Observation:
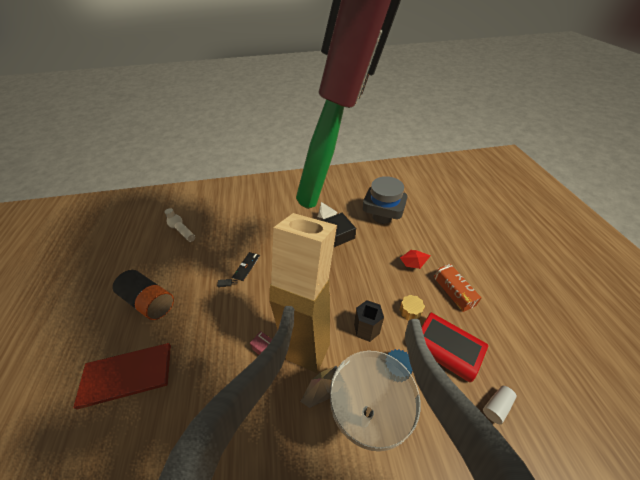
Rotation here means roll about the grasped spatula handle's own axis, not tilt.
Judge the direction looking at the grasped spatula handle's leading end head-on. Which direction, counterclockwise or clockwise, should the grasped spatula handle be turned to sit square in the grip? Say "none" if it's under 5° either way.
Clockwise
